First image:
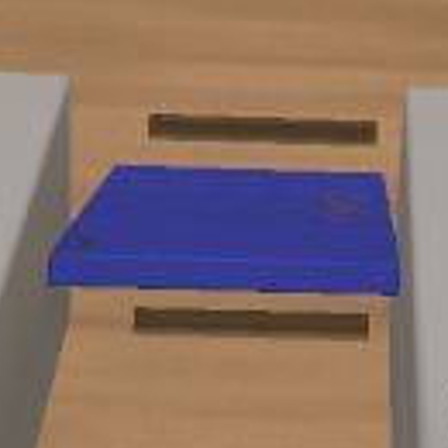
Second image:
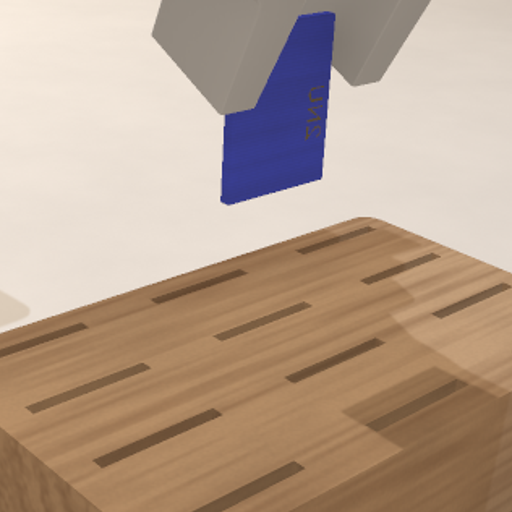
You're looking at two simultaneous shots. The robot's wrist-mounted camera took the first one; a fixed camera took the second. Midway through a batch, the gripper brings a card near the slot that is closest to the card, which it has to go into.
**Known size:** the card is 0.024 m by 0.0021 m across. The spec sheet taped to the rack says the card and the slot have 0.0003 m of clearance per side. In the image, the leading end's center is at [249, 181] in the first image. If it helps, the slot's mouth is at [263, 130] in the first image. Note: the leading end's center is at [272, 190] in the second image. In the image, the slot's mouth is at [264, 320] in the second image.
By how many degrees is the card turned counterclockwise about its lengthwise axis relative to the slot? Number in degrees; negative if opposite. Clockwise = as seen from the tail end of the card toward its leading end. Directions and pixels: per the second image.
0

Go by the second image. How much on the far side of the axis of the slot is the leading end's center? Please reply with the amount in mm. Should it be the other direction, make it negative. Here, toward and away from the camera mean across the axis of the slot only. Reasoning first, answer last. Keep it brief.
Leading end at [272, 190], slot at [264, 320]
Gap along the axis ≈ 27.0 mm
Pushed straight in, it lands at [264, 320]
Its miss has a component of 0.1 px closer to the camera
Scale that way ≈ 2.37 px/mm
Offset = 0.1 / 2.37 = 0.0 mm
Answer: 0.0
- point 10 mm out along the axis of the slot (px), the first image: [258, 147]
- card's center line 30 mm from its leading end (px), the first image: [226, 267]
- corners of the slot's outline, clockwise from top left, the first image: [149, 113], [377, 121], [376, 147], [147, 139]
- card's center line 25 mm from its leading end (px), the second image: [281, 58]
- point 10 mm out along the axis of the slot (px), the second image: [267, 273]
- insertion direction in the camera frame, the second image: [-0.04, 0.92, 0.38]
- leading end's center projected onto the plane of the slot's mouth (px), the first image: [262, 130]
